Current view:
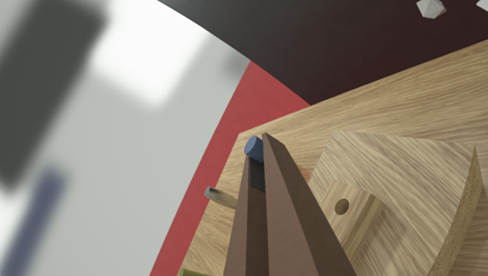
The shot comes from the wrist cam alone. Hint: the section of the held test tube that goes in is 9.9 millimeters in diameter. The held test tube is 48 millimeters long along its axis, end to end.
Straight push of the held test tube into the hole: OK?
Not yet. Shift the held test tube 4.9 mm down in the image and 9.1 mm closer to the camera. Then guide it straight in.
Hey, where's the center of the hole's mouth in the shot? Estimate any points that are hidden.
(341, 206)
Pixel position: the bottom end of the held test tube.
(306, 178)
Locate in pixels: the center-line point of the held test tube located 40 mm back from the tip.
(260, 151)
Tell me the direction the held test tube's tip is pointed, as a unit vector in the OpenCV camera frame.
[0.81, 0.49, 0.33]
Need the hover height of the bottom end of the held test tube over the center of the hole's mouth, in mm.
35.9 mm
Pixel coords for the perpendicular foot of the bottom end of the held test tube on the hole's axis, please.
(310, 189)
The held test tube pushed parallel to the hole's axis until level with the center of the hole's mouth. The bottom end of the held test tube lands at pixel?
(337, 196)
